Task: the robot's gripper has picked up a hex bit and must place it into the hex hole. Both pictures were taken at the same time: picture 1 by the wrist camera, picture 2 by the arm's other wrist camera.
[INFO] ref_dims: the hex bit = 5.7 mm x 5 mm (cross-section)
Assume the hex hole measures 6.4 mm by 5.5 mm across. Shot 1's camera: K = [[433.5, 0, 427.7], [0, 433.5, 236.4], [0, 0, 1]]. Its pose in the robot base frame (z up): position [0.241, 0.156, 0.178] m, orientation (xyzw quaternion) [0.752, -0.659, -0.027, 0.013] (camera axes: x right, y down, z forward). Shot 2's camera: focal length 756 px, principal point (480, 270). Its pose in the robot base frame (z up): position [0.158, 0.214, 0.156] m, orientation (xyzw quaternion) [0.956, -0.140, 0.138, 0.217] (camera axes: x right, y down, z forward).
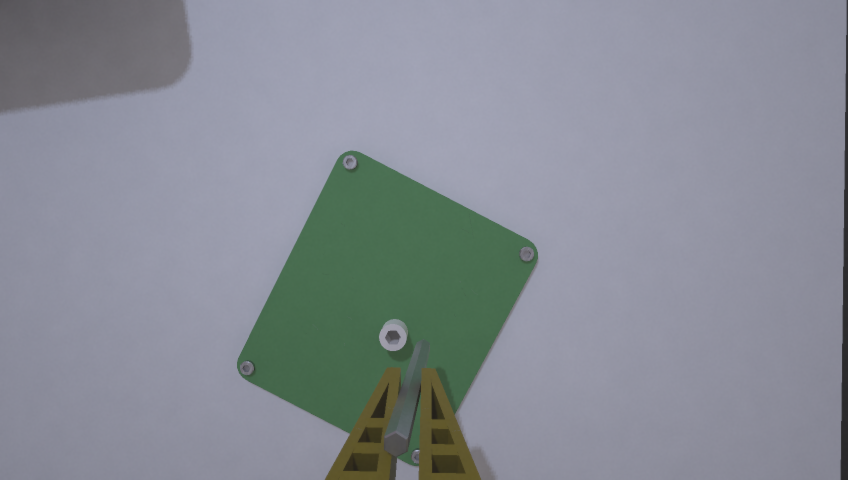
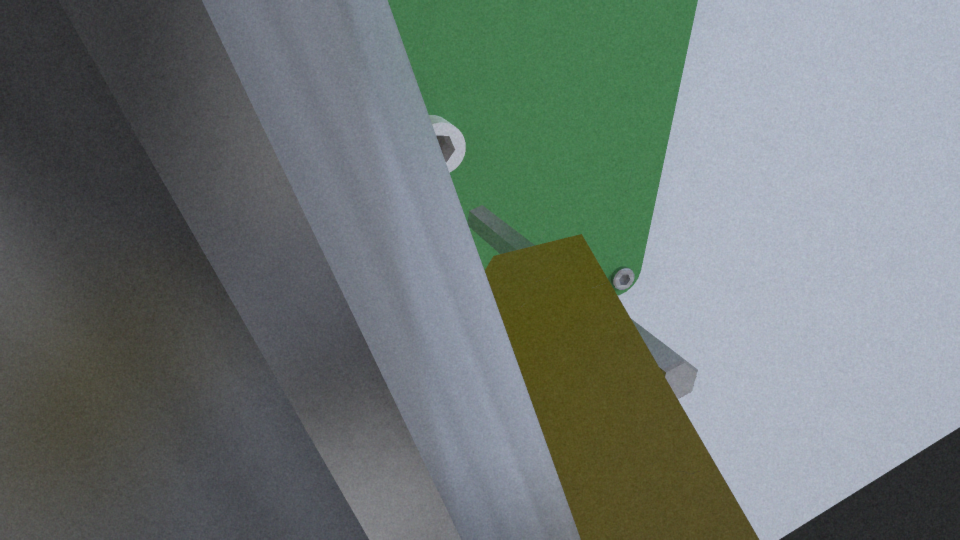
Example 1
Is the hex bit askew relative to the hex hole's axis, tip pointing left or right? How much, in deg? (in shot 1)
Right, 3°

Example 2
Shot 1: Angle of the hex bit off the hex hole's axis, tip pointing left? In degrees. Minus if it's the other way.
-3

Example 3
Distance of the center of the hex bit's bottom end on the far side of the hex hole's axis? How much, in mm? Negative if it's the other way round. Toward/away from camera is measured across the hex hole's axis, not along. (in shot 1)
-3.0

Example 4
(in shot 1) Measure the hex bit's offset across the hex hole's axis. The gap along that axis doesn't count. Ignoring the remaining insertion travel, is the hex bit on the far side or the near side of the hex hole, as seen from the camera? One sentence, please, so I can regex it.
It is on the near side.

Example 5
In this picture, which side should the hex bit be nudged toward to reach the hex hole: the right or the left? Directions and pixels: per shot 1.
It should be nudged toward the left.

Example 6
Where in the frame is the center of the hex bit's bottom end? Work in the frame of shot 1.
(423, 346)

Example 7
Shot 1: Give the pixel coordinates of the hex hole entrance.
(392, 337)

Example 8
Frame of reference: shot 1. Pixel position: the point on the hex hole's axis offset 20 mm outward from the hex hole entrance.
(386, 354)

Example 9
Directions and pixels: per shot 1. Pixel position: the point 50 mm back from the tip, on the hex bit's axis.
(407, 403)

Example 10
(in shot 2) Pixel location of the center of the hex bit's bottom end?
(479, 218)

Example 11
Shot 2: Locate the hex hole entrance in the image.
(440, 149)

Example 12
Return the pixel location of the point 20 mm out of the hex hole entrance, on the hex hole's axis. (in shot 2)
(471, 175)

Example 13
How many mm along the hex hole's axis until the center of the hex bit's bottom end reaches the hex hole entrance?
11.4 mm

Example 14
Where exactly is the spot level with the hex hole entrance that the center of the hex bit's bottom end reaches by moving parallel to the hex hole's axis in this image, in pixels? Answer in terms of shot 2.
(461, 201)

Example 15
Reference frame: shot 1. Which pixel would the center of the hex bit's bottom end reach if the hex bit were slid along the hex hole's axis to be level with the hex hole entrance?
(424, 337)
